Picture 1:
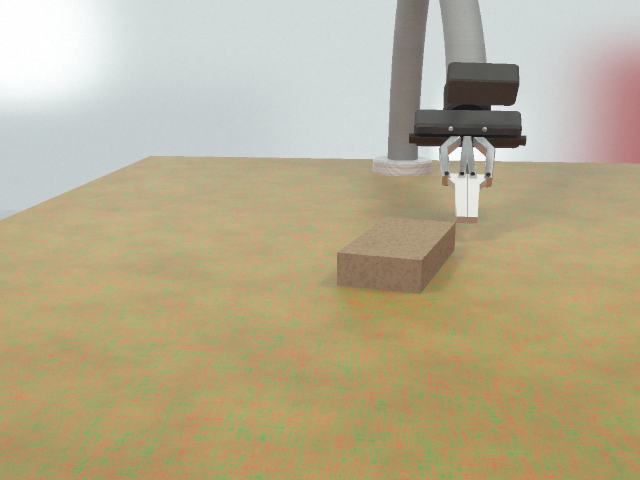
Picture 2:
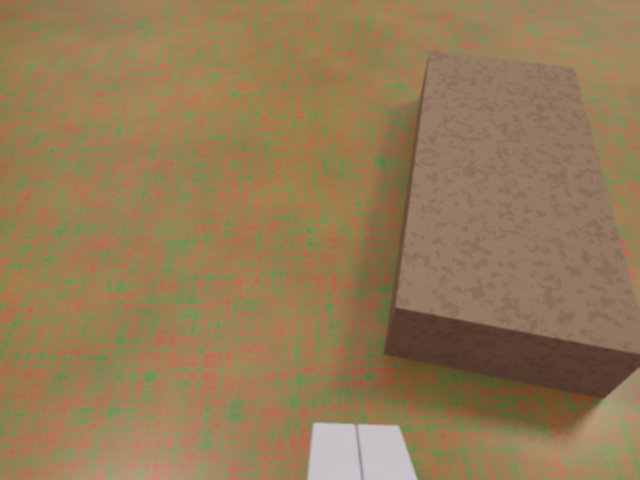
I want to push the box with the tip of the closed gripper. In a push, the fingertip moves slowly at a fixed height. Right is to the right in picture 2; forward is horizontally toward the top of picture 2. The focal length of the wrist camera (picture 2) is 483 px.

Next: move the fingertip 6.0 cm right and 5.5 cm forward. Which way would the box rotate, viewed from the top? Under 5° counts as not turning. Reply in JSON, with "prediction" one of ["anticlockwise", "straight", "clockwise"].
{"prediction": "anticlockwise"}
